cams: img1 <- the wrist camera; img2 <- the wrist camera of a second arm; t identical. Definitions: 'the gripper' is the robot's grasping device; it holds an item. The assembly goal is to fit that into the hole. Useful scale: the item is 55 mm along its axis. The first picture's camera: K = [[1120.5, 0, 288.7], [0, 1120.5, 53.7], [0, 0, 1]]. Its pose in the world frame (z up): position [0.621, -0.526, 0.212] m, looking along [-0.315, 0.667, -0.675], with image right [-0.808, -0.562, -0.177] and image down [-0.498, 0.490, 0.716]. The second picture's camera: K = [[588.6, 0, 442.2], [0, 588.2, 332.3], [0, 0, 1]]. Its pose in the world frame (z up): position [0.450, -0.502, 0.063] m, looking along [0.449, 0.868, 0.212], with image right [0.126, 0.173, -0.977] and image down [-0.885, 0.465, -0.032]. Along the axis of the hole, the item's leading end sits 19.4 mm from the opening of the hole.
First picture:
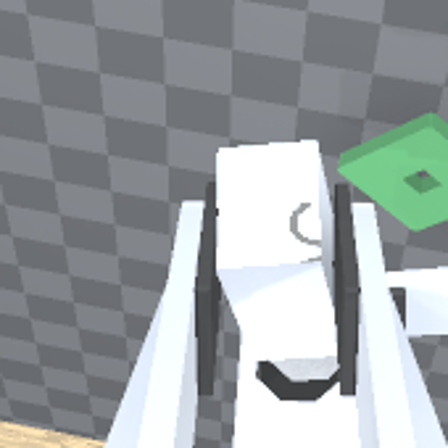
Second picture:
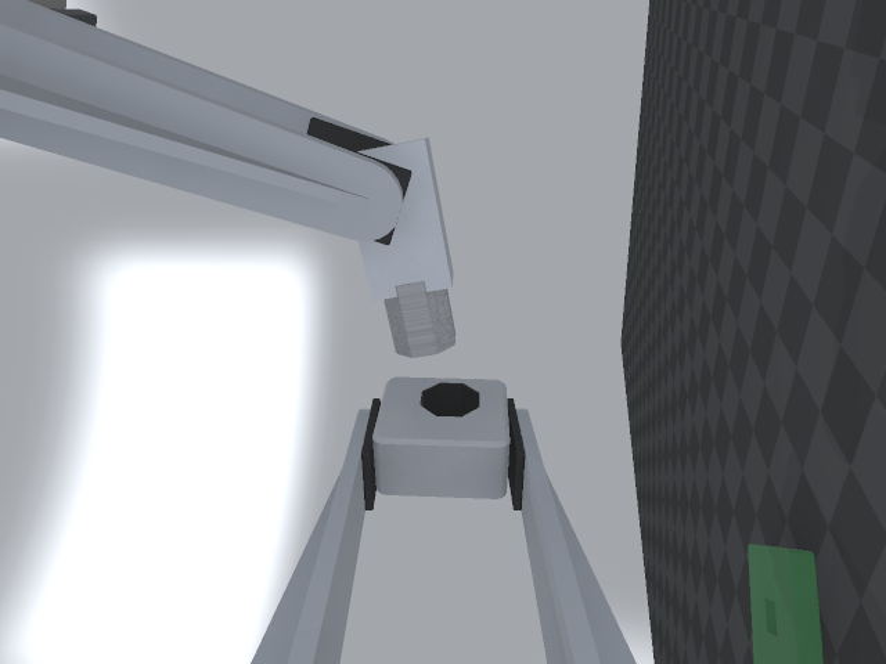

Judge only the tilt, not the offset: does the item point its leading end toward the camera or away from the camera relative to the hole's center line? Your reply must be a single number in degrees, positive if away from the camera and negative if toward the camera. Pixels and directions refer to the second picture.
-9

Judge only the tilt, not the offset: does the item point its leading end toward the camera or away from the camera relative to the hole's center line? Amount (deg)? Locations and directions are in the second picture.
toward, 9 deg

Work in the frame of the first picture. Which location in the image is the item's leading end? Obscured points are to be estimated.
[309, 339]

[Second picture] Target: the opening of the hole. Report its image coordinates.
[450, 398]

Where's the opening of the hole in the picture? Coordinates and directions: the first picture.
[298, 363]

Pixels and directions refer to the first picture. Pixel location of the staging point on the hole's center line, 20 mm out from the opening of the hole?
[300, 308]

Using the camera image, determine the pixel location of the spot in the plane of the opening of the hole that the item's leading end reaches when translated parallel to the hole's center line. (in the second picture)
[427, 402]

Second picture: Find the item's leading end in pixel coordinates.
[426, 345]

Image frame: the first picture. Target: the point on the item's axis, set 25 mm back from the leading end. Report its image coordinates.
[292, 284]

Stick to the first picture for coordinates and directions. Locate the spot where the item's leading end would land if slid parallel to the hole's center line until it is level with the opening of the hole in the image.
[307, 391]

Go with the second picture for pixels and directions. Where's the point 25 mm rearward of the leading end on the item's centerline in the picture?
[409, 260]

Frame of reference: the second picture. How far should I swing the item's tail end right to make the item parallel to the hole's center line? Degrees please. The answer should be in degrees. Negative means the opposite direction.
10

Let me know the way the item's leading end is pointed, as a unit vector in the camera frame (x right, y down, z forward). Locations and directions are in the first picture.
[0.14, 0.59, 0.80]

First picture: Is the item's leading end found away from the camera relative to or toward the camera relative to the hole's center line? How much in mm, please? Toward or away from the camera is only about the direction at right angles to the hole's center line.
toward, 7 mm
